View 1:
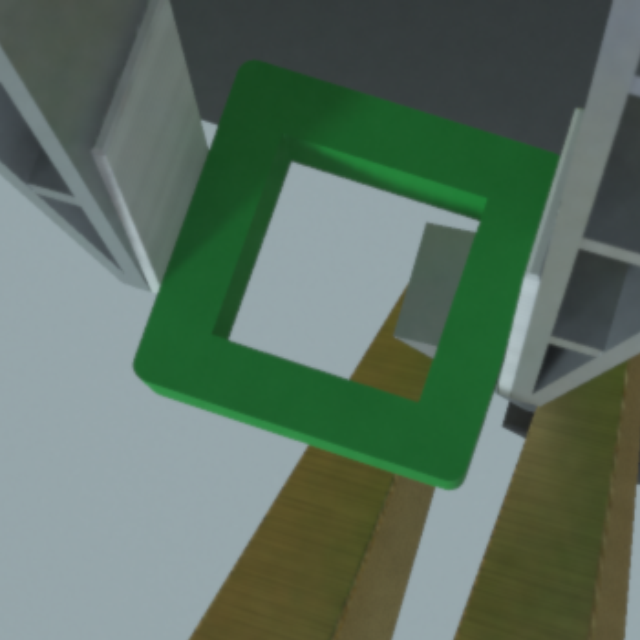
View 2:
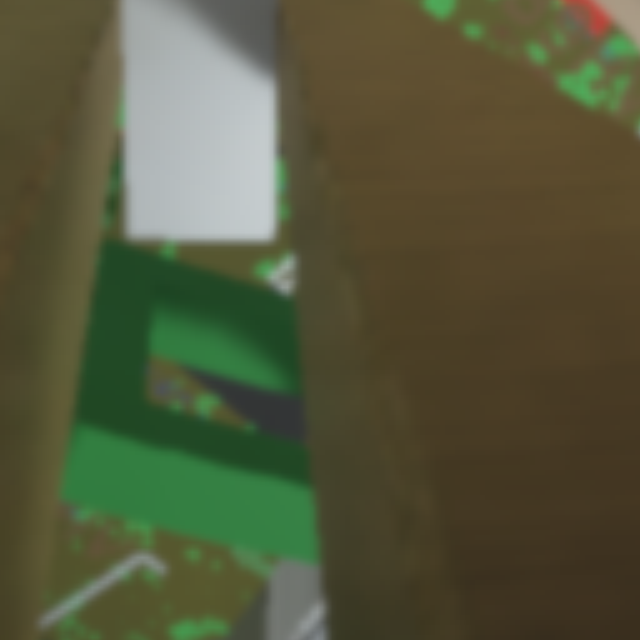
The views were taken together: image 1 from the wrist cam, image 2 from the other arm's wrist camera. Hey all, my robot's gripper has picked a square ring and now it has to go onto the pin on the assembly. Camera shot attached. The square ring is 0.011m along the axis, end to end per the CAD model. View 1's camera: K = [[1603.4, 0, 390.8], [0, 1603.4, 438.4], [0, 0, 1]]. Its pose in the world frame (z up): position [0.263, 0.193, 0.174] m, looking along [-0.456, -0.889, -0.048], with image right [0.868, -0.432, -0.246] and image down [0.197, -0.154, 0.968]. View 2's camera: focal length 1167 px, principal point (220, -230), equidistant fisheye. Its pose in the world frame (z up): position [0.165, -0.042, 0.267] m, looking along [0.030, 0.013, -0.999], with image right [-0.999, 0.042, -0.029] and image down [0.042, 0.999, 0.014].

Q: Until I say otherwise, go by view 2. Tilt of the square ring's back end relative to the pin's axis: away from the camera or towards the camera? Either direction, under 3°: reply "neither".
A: Away
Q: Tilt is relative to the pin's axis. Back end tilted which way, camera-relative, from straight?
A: Away from the camera.
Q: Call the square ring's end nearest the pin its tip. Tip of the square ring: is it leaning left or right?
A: Right.
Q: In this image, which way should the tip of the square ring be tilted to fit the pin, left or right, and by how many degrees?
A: Left, 21 degrees
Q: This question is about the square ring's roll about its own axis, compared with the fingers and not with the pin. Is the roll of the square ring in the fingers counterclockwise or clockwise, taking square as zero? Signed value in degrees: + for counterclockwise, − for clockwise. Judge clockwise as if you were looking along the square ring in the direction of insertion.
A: -2
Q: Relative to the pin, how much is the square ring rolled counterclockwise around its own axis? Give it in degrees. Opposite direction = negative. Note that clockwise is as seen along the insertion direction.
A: -2
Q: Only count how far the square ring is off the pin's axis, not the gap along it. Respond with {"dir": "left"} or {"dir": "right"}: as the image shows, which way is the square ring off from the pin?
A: {"dir": "right"}
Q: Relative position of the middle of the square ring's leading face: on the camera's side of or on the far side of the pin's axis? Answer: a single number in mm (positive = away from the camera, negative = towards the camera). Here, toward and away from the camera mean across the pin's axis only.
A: -5.3
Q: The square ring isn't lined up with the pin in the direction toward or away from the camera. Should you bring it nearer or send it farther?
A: Farther
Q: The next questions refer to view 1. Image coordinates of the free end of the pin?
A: (463, 290)
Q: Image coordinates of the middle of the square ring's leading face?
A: (355, 287)
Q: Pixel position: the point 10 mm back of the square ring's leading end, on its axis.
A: (350, 267)
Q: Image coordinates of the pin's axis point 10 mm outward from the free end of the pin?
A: (434, 270)
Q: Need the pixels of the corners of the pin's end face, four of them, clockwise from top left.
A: (426, 222), (535, 243), (501, 361), (393, 336)
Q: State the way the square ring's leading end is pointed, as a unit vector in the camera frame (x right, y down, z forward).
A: [0.03, 0.13, 0.99]
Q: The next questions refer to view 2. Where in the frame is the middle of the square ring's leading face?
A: (253, 366)
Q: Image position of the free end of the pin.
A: (201, 210)
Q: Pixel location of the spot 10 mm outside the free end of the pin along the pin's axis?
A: (202, 287)
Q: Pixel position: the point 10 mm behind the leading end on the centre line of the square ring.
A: (222, 428)
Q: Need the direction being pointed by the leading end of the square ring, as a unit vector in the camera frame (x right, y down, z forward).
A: [0.35, -0.93, -0.09]
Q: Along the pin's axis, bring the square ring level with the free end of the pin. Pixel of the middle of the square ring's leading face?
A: (254, 229)
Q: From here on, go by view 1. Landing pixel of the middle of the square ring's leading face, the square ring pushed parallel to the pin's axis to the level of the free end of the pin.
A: (411, 321)
